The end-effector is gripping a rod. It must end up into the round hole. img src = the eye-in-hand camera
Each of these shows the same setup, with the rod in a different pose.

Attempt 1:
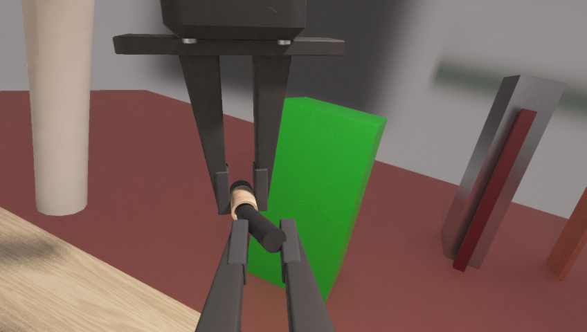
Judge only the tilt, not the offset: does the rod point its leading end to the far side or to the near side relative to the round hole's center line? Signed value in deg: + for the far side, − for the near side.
10.6

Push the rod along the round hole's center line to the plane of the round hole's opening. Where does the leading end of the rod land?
(245, 209)

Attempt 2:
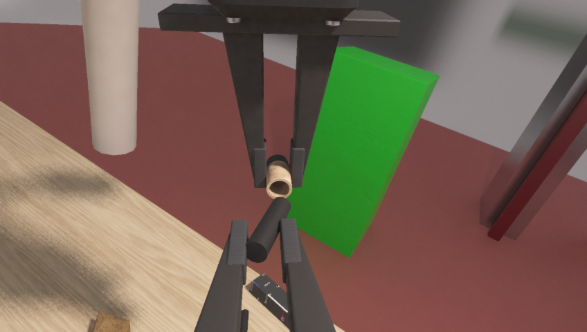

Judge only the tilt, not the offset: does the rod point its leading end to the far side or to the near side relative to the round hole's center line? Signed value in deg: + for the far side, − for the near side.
9.4

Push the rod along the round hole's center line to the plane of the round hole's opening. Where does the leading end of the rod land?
(280, 191)

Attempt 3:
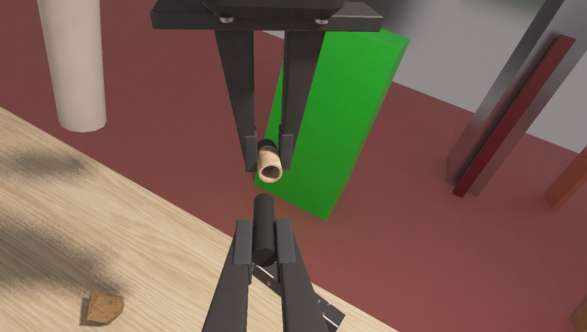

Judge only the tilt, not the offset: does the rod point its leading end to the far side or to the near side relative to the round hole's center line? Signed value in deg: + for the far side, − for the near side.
8.4

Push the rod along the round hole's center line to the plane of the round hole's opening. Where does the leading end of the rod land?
(259, 170)

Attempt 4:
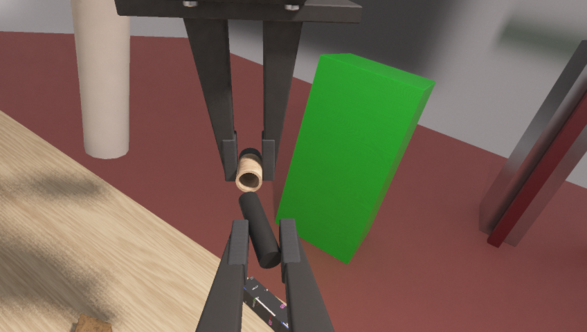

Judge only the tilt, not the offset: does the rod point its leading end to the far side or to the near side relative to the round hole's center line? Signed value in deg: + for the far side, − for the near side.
-4.9

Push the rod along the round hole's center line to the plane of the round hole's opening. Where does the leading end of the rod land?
(249, 185)

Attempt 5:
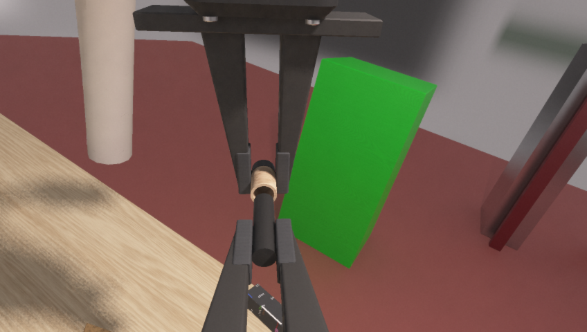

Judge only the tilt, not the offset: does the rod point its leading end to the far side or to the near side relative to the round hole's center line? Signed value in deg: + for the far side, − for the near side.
0.0

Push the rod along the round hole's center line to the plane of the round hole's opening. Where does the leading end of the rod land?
(263, 194)

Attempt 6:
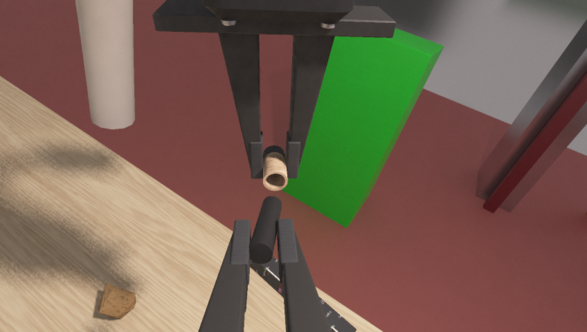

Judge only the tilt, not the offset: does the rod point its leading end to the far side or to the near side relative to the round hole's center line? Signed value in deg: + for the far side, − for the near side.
13.2

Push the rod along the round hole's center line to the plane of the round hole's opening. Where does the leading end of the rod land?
(271, 181)

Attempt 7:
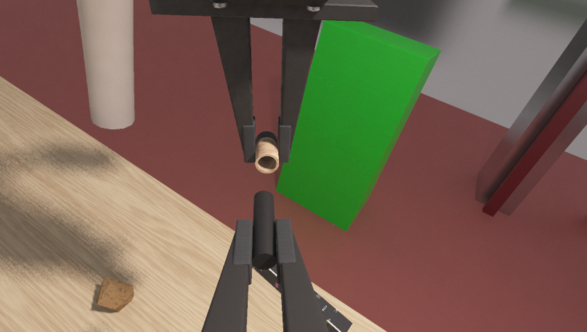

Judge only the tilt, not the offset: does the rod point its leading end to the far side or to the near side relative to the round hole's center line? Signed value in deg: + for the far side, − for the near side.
0.0

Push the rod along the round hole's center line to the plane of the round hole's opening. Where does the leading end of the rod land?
(263, 163)

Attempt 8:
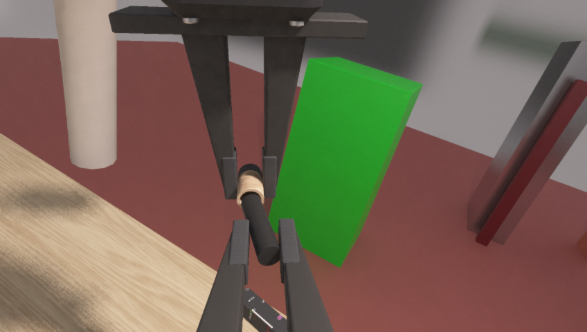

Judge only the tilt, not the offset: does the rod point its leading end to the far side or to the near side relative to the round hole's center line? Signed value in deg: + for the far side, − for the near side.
0.7

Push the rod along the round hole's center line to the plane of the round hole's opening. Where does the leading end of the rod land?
(250, 199)
